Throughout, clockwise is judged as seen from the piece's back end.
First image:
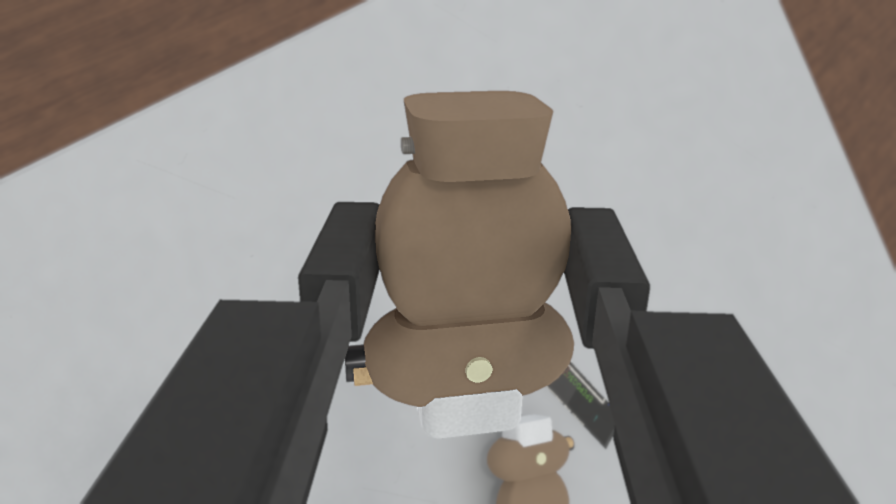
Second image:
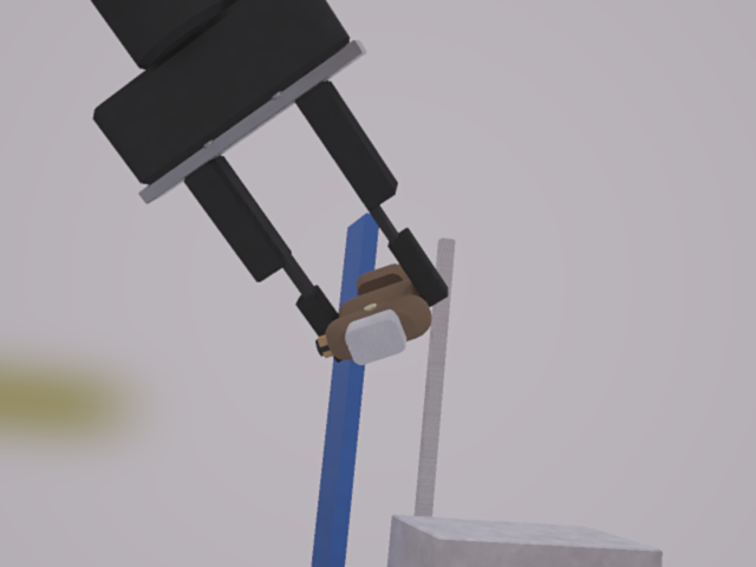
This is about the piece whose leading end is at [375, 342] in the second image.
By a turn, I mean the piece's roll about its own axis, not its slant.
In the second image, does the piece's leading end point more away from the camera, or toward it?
Toward
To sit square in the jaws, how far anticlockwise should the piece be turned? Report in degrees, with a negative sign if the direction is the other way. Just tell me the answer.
-13
